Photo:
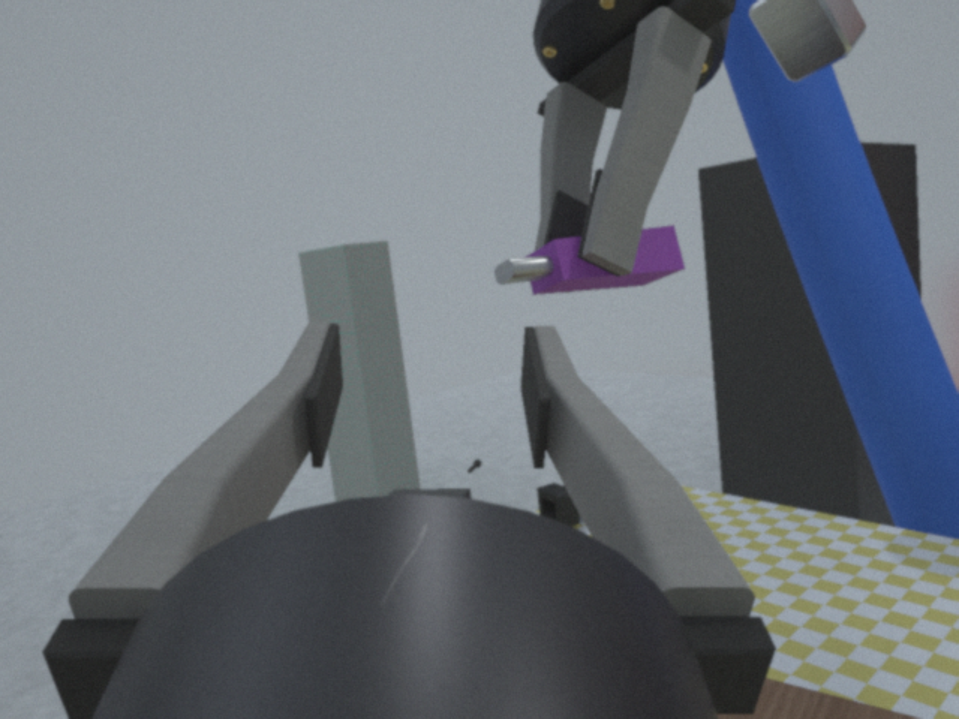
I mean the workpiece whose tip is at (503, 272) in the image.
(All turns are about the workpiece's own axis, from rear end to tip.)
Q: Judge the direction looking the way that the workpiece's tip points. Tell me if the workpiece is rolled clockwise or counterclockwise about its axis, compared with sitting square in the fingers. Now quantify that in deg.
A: 4° clockwise
